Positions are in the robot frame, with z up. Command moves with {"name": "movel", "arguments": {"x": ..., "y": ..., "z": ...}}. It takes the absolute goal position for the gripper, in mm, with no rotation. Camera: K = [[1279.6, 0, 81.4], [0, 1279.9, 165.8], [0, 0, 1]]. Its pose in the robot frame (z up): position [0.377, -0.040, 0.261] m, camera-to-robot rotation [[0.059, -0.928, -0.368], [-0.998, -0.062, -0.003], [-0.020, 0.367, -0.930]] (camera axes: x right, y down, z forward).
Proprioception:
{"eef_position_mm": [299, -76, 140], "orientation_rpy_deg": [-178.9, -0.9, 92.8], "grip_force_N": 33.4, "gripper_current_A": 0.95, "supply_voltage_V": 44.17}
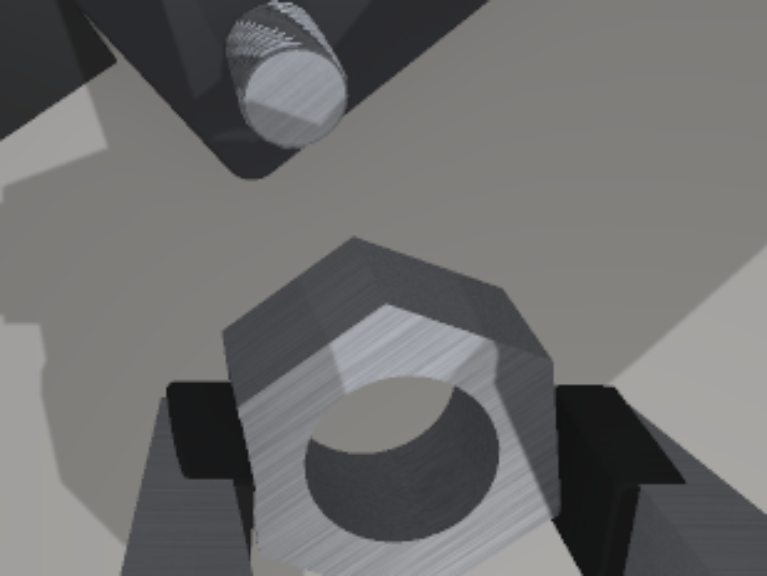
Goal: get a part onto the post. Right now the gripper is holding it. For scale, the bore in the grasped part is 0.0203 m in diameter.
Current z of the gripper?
140

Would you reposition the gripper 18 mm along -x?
{"name": "movel", "arguments": {"x": 281, "y": -76, "z": 140}}
